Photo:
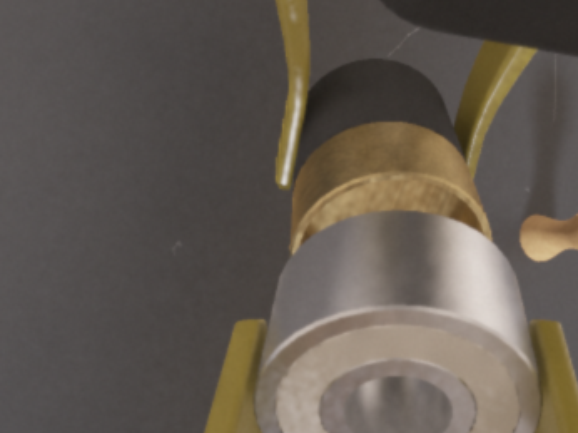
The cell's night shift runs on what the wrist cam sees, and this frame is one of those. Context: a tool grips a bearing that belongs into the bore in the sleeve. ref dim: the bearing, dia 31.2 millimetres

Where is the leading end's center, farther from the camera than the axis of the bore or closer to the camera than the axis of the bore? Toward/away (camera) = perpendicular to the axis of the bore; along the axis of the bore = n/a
Closer

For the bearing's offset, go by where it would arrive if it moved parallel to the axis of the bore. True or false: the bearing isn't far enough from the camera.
True

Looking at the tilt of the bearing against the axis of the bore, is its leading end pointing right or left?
Right

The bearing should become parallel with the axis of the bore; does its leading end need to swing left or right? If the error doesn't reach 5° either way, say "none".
Left

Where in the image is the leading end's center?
(398, 307)

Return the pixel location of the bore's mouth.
(392, 257)

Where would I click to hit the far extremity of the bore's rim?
(402, 325)

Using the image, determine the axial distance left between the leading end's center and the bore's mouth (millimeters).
22.3

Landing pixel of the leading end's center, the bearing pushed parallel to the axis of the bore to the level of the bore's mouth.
(382, 201)

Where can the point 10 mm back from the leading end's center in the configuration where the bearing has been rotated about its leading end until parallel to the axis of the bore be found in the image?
(407, 373)

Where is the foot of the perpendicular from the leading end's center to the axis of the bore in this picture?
(409, 370)
